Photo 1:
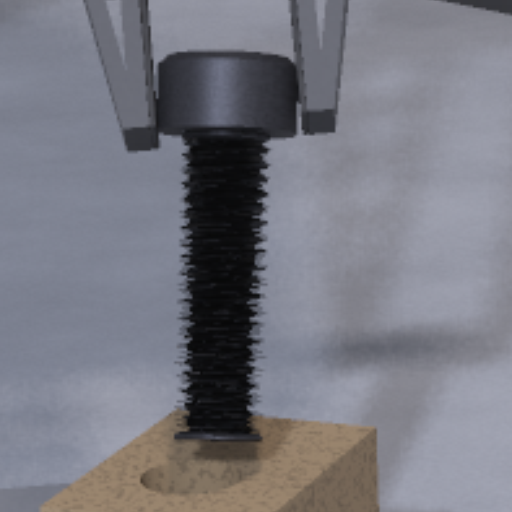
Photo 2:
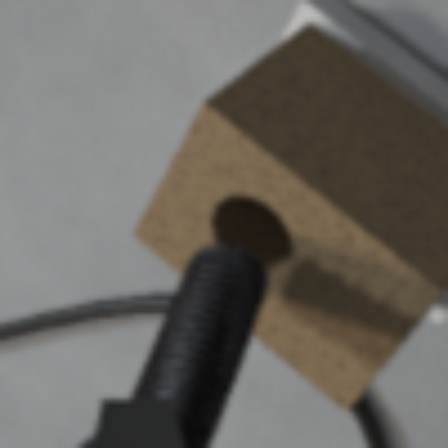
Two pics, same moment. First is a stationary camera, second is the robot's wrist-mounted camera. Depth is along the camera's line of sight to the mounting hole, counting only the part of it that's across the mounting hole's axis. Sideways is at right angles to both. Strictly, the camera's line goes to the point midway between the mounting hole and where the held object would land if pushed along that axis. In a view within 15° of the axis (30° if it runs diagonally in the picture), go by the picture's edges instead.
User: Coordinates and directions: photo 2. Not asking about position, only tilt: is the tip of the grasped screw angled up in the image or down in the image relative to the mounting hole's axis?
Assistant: Up
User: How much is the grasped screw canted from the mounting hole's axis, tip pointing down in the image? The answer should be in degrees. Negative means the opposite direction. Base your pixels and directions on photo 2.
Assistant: -18
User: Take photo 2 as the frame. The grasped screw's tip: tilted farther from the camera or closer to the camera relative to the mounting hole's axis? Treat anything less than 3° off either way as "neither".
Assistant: Farther
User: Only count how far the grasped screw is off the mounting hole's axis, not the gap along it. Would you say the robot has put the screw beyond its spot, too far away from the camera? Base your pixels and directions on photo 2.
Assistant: Yes
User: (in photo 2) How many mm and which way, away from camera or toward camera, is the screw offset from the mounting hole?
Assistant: 3 mm away from the camera.
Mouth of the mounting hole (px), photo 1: [191, 477]
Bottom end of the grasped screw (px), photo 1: [217, 441]
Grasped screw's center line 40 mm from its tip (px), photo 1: [228, 74]
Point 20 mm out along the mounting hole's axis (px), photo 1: [183, 300]
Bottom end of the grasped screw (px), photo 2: [229, 273]
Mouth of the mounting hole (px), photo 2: [251, 236]
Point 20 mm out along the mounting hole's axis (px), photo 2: [152, 326]
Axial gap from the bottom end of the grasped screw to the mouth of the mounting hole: 0.004 m
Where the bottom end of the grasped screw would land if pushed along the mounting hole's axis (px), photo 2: [247, 256]
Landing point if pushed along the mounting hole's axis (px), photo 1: [219, 477]
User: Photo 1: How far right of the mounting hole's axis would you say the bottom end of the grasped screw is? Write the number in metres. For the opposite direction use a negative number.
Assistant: +0.003
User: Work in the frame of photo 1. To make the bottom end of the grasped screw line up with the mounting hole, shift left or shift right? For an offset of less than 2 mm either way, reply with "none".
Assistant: Left
